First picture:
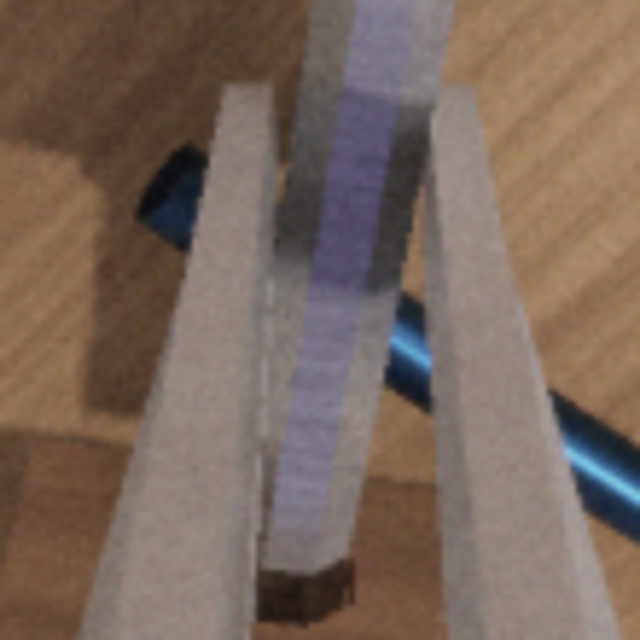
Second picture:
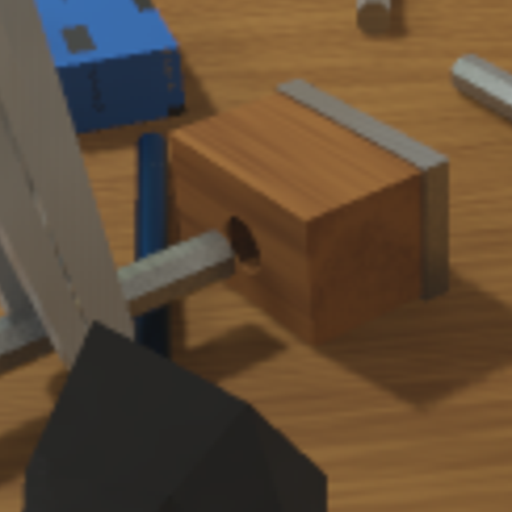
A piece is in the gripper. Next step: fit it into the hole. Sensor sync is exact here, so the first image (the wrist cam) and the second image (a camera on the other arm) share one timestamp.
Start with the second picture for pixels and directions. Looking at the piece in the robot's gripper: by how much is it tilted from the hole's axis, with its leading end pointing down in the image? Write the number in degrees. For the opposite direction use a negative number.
0
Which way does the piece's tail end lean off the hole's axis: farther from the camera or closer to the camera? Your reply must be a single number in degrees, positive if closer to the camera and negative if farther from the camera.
0
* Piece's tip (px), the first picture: [289, 531]
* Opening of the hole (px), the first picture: [282, 573]
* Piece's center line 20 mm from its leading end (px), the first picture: [328, 310]
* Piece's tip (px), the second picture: [221, 254]
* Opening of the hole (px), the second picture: [242, 245]
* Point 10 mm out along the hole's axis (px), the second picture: [193, 266]
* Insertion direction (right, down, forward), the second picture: [0.80, -0.38, 0.46]
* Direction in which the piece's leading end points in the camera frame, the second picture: [0.80, -0.38, 0.46]
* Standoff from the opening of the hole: 4 mm
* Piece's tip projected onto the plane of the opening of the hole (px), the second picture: [242, 245]
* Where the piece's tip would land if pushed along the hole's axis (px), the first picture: [282, 573]
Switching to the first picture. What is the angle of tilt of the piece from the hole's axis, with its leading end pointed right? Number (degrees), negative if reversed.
0
